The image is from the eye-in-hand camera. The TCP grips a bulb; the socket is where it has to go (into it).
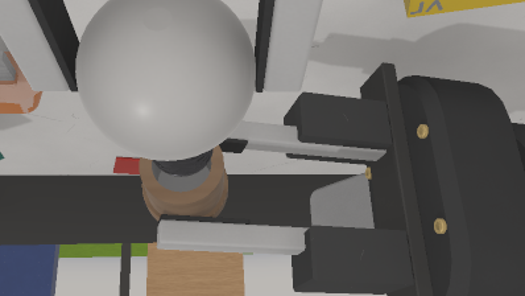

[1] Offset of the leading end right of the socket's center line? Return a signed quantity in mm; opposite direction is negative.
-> 1.0
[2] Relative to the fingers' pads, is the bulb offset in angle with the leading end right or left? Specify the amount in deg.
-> 0°
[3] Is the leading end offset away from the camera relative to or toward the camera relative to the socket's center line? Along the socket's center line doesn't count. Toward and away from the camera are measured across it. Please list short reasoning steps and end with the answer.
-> Leading end at (182, 147), socket at (181, 163)
Gap along the axis ≈ 26.9 mm
Pushed straight in, it lands at (188, 183)
Its miss has a component of 21.0 px toward the camera
Scale that way ≈ 3.02 px/mm
Offset = 21.0 / 3.02 = 7.0 mm
So: Toward
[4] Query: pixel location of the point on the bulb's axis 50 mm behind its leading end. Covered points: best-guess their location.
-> (161, 36)
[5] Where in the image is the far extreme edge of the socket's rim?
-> (177, 137)
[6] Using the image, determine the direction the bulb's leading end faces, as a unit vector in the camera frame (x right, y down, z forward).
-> [-0.02, 0.43, 0.90]
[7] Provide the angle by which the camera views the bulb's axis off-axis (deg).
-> 24°
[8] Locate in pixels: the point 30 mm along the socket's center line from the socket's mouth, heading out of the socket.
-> (173, 119)
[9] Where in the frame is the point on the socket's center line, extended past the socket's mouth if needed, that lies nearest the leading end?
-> (174, 125)
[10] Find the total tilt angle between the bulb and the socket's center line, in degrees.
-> 1°
